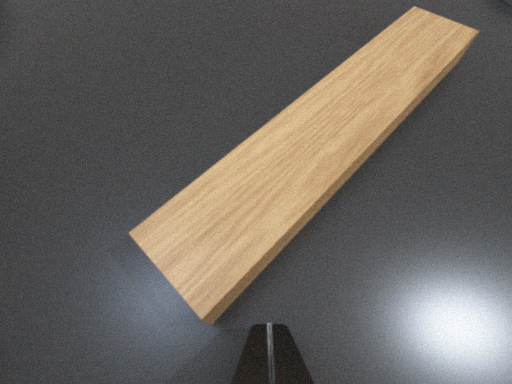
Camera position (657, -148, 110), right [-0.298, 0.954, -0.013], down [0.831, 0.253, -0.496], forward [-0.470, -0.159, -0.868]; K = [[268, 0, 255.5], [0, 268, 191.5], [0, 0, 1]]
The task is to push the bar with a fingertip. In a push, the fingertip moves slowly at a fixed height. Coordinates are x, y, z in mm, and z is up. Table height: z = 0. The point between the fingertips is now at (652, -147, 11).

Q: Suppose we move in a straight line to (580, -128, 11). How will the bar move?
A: It slides along with almost no turn.
